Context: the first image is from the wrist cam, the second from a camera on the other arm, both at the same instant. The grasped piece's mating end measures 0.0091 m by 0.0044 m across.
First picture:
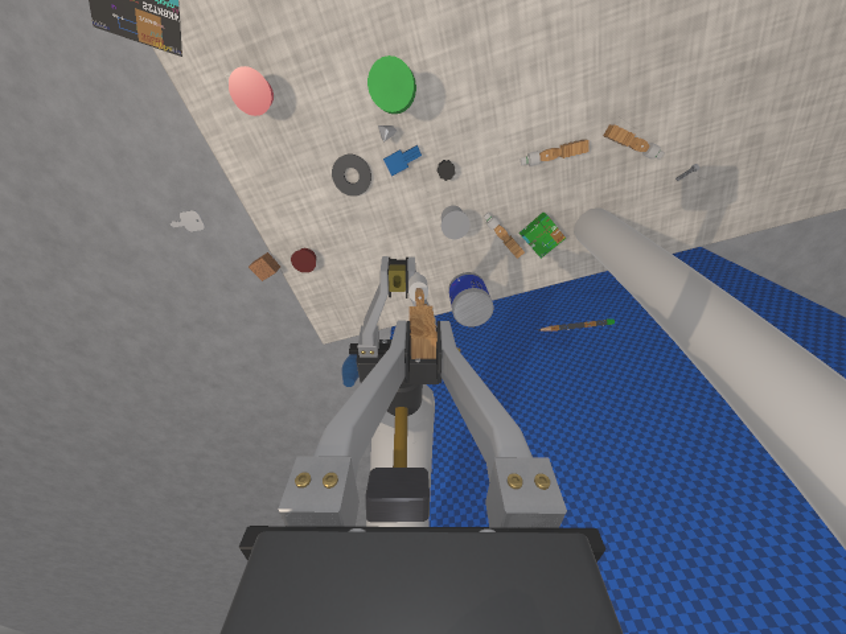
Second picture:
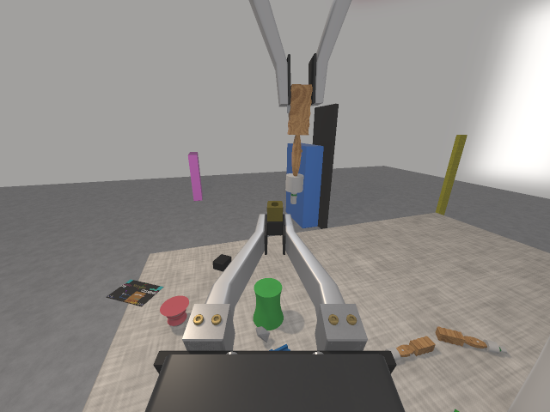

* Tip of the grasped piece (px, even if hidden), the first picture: [417, 277]
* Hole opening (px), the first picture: [397, 281]
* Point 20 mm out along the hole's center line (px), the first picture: [396, 294]
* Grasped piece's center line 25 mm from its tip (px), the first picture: [418, 294]
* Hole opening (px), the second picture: [274, 204]
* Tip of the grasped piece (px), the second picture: [293, 202]
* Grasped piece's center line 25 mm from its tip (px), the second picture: [295, 171]
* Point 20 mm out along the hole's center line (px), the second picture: [274, 178]
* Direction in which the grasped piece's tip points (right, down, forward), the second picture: [-0.03, 0.94, 0.35]
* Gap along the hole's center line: 0.3 mm
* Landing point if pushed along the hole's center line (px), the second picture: [293, 202]
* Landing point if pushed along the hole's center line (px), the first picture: [417, 277]
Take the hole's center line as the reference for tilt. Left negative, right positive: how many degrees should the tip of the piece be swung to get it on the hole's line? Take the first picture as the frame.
2°
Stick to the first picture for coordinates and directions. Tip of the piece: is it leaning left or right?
Left.
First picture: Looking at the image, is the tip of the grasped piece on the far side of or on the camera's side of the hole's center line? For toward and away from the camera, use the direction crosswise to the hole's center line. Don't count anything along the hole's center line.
Camera's side
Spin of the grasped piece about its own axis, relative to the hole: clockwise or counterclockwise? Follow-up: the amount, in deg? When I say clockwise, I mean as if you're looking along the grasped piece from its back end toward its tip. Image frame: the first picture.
Can't tell exactly from this view: probably between 18° clockwise and 10° counterclockwise. I'd look again from closer, or from another side.
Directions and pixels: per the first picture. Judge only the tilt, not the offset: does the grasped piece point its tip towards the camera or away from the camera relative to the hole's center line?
Towards
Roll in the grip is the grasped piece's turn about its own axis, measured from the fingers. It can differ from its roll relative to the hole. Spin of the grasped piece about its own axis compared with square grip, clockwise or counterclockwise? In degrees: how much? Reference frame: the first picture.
Can't tell exactly from this view: probably between 15° clockwise and 13° counterclockwise. A closer look or another angle would help.
